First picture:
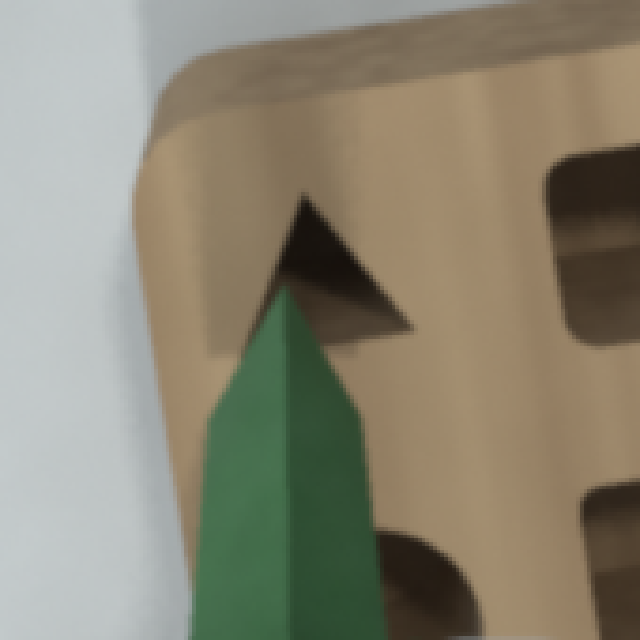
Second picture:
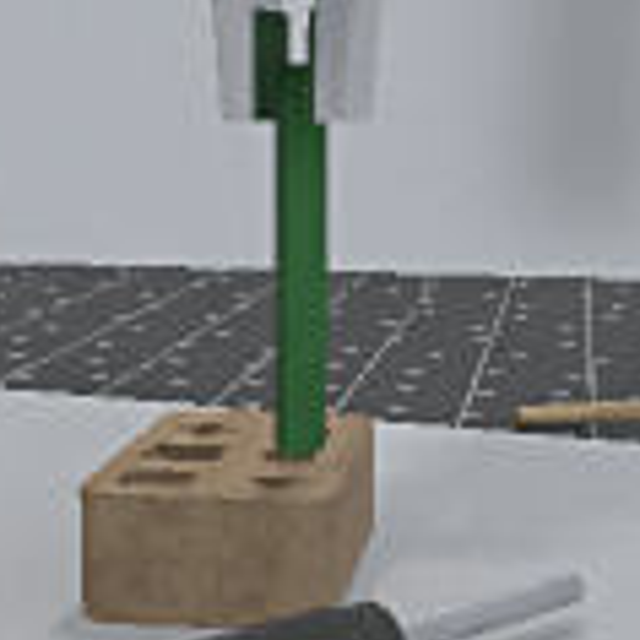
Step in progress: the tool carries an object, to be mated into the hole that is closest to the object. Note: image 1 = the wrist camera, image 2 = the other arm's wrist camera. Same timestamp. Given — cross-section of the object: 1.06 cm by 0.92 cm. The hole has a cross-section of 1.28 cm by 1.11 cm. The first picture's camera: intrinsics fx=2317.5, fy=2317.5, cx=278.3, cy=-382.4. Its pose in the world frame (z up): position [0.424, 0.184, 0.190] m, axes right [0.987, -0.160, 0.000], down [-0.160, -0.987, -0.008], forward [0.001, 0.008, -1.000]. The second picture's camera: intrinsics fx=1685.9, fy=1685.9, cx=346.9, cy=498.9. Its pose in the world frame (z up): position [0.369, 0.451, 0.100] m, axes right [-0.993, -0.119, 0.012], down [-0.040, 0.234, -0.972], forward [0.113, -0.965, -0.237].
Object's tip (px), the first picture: (285,373)
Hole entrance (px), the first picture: (320,294)
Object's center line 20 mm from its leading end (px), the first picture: (286,480)
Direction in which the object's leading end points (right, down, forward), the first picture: [0.00, 0.01, 1.00]
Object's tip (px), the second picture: (295,451)
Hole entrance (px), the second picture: (276,482)
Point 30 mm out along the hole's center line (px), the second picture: (277,328)
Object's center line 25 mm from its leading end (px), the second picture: (295,322)
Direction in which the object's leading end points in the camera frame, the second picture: [-0.01, 0.97, 0.23]
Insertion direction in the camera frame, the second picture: [-0.01, 0.97, 0.24]
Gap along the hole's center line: 5.6 mm
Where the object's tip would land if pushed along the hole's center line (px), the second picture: (295,479)
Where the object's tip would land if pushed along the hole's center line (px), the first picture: (284,348)
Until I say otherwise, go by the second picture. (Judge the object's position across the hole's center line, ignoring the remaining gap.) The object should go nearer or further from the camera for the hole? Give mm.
Nearer, 2.8 mm.
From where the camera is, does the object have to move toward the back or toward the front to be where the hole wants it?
front
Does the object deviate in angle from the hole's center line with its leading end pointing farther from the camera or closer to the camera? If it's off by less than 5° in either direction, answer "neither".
neither
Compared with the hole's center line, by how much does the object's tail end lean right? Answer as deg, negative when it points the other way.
0
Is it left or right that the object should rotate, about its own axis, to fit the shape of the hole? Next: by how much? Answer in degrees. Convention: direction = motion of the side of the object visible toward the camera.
9° right
